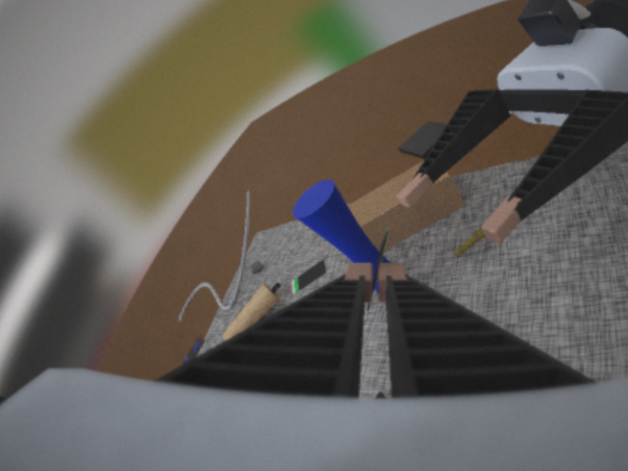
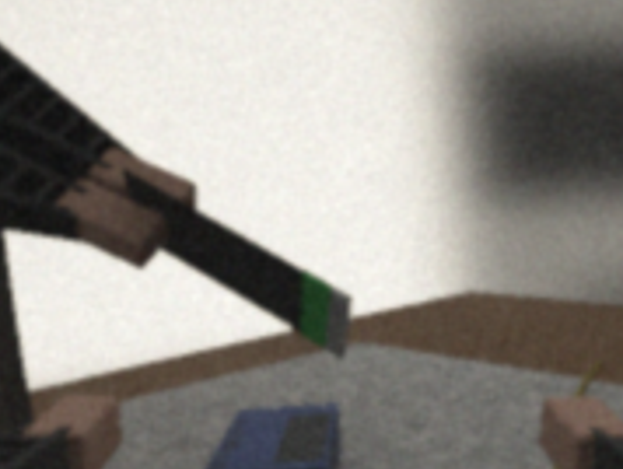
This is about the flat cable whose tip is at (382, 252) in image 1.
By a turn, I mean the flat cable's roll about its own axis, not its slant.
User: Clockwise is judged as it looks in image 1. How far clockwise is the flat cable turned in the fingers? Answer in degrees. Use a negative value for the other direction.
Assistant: 11.9
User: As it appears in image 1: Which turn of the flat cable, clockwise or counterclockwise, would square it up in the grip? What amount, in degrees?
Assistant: 11.9 deg counterclockwise
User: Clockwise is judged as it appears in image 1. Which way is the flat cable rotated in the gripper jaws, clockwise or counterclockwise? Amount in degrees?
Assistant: 11.9 deg clockwise
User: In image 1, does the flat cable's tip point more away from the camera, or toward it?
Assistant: Away
